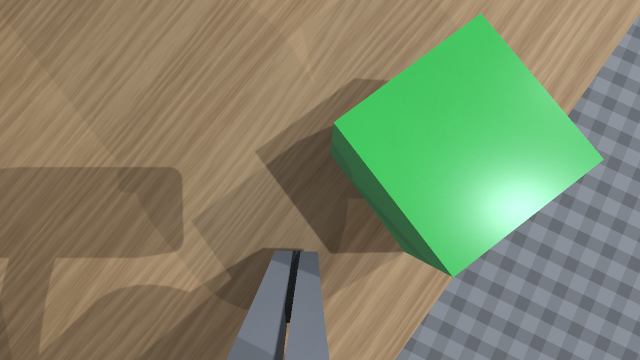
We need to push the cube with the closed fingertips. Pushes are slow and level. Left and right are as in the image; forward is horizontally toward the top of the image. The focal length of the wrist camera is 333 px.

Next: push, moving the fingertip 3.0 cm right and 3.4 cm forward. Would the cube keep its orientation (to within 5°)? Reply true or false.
false
